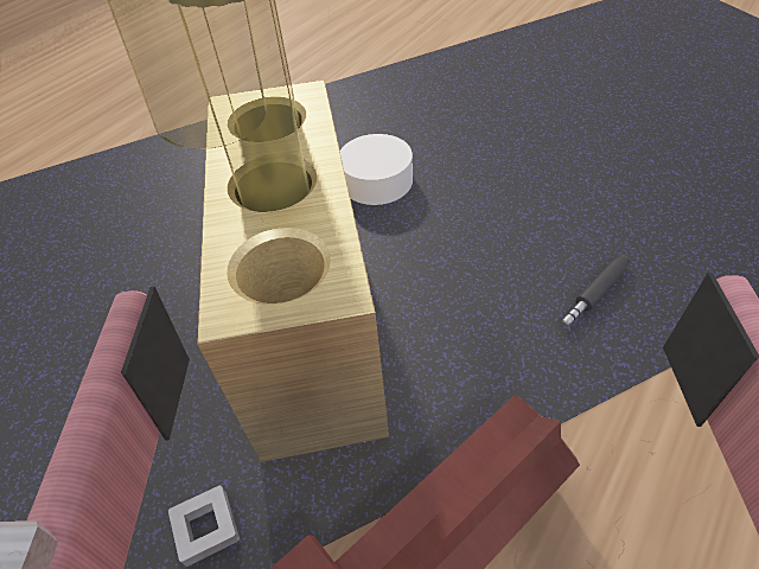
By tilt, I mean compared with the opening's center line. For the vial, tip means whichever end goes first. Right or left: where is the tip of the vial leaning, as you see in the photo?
left
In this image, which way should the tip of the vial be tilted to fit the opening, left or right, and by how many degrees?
Right, 2 degrees
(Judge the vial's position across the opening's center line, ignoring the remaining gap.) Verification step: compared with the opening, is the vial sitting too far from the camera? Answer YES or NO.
NO
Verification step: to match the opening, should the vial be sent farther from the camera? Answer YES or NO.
YES
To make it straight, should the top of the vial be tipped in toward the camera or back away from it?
It should be tipped 3 degrees back away from the camera.
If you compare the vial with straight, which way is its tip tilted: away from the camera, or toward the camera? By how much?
Away from the camera, 3 degrees
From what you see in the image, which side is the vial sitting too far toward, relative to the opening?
The left
